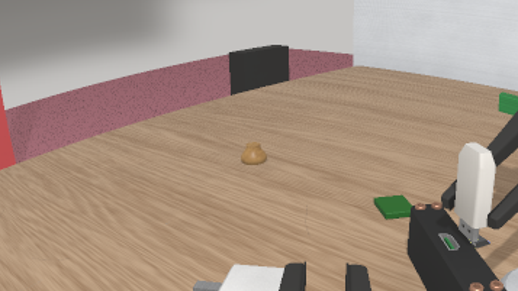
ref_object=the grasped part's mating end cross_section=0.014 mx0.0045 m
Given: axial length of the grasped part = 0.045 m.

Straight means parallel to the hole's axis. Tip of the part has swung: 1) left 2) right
2
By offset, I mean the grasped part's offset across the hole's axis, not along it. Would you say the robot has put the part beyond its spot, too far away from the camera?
Yes
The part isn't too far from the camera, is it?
Yes, it is.
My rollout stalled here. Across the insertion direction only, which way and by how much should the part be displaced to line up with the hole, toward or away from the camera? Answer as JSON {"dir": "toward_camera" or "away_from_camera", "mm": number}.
{"dir": "toward_camera", "mm": 4}
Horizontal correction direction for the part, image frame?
left
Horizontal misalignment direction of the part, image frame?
right
